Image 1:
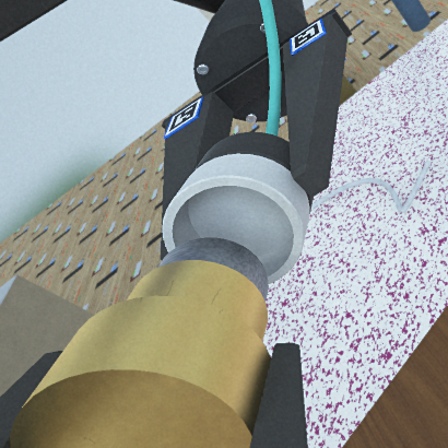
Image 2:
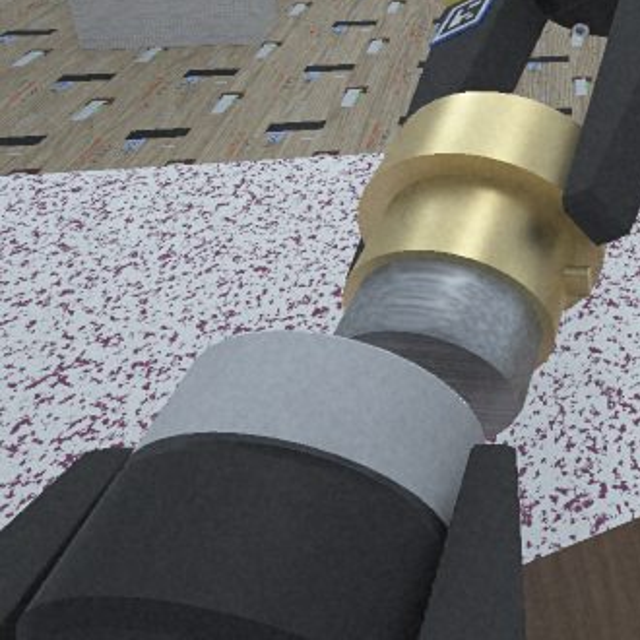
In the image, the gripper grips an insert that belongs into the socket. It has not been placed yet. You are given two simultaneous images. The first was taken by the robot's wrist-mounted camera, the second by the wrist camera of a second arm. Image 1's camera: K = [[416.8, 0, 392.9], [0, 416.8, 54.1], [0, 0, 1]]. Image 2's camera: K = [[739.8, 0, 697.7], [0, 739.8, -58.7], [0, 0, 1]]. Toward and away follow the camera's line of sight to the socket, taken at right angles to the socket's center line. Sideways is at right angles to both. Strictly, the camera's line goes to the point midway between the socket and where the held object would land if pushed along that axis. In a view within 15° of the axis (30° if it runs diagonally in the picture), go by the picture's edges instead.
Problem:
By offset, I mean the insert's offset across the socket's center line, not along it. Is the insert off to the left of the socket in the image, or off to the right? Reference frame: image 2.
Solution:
It's off to the right.

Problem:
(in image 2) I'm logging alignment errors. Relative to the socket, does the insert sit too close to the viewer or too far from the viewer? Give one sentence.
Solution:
It sits too far from the viewer.
